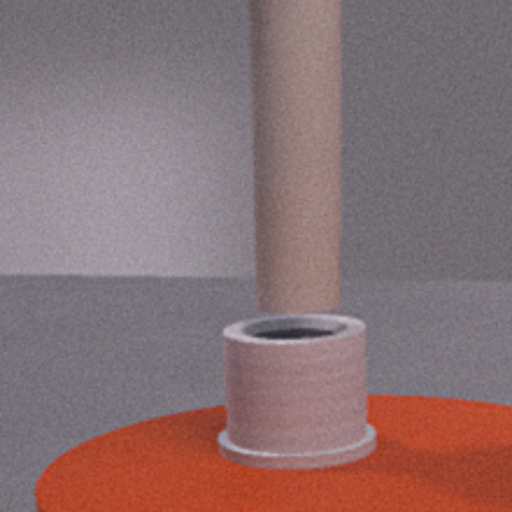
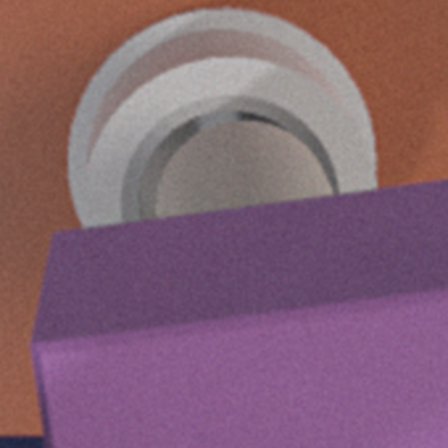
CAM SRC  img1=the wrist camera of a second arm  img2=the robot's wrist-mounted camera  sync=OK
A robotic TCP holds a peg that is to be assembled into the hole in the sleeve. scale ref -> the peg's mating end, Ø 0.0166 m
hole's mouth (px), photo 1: (294, 328)
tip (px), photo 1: (298, 306)
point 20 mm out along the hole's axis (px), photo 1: (291, 221)
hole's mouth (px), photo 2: (230, 203)
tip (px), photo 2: (243, 207)
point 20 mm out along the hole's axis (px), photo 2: (239, 249)
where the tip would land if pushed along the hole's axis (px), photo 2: (241, 197)
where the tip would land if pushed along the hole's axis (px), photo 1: (298, 329)

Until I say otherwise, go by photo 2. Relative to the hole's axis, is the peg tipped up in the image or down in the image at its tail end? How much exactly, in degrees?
up, 1°

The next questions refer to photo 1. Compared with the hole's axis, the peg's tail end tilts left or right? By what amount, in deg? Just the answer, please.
right, 1°
